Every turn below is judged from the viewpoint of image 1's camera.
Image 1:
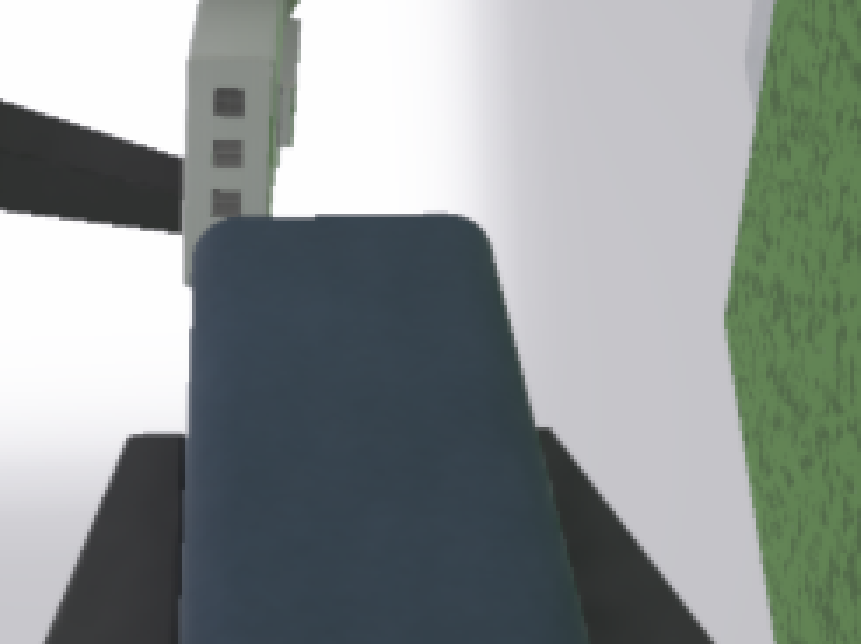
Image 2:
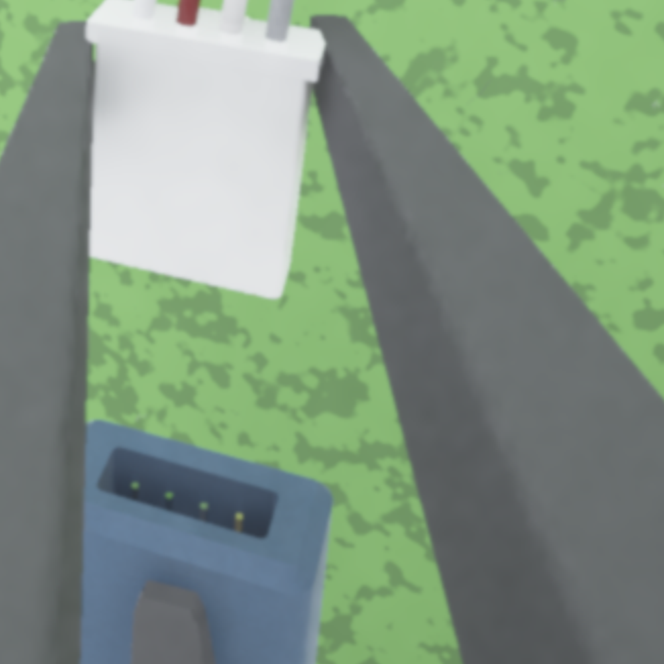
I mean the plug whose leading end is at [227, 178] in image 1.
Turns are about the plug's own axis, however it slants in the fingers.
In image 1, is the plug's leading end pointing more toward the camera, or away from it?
Toward
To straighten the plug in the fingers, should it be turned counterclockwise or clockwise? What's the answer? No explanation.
Clockwise
